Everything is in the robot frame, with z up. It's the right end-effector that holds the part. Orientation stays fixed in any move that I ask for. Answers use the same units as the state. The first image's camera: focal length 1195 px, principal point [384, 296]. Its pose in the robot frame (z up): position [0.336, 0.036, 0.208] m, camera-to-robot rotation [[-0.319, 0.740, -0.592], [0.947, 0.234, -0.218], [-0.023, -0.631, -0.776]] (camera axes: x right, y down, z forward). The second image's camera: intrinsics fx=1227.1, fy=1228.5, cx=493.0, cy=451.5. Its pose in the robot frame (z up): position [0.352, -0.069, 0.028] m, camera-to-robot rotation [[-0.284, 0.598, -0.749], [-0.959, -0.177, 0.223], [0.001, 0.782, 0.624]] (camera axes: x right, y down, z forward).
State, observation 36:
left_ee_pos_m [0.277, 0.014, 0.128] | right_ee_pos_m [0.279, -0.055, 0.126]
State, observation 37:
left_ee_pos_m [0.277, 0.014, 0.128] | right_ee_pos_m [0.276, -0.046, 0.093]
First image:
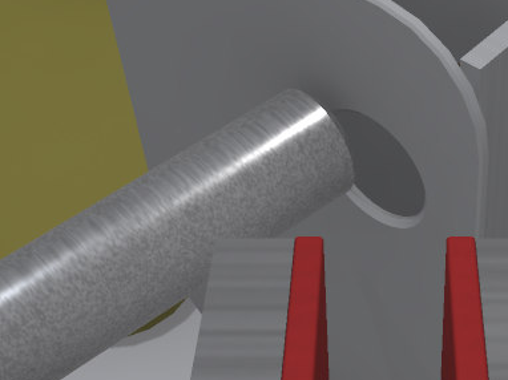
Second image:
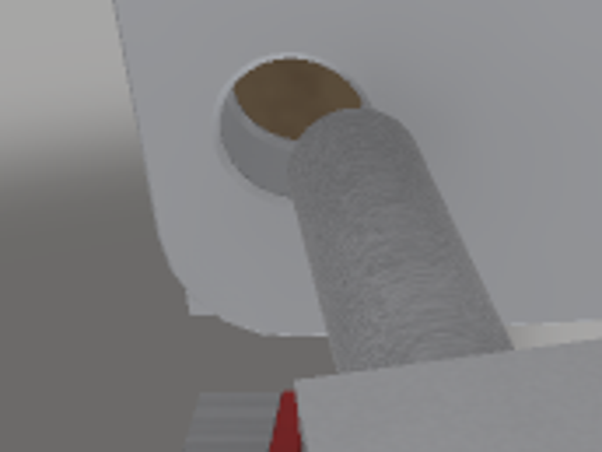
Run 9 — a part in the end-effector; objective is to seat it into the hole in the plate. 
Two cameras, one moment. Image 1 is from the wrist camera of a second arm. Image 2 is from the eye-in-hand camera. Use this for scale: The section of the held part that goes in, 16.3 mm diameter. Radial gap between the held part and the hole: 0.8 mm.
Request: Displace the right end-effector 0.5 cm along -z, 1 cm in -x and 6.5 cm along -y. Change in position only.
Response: [-0.010, -0.065, -0.005]
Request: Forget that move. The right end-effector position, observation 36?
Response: [0.279, -0.055, 0.126]
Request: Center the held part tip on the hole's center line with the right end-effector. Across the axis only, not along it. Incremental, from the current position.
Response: [0.003, 0.006, -0.004]
